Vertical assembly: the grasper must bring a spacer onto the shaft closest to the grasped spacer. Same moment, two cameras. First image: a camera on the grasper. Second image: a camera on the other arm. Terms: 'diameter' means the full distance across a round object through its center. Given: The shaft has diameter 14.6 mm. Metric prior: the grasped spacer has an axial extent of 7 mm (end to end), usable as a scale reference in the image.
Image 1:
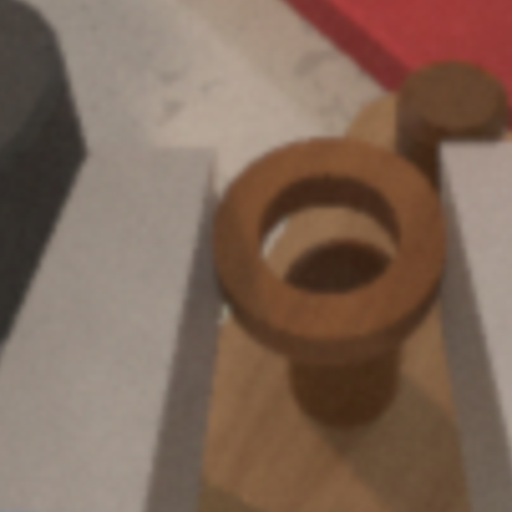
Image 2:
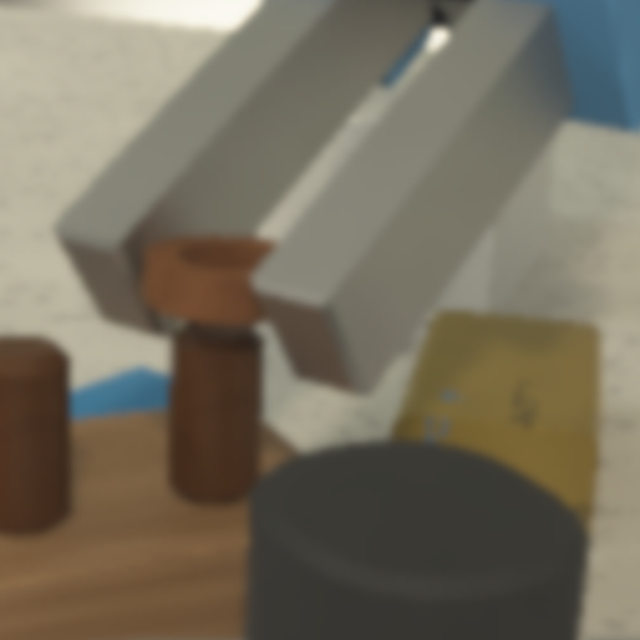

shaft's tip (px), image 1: [344, 284]
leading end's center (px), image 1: [329, 264]
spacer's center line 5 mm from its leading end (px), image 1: [329, 241]
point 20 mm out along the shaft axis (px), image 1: [345, 189]
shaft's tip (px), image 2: [218, 326]
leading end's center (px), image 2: [227, 300]
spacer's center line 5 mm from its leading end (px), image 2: [228, 268]
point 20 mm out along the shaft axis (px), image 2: [221, 199]
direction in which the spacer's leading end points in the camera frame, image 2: [-0.08, 0.94, 0.33]
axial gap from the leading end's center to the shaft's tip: 5 mm
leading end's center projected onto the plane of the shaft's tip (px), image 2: [226, 329]
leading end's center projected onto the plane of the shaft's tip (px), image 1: [329, 284]

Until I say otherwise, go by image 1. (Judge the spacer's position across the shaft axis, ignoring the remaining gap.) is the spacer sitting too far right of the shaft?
no
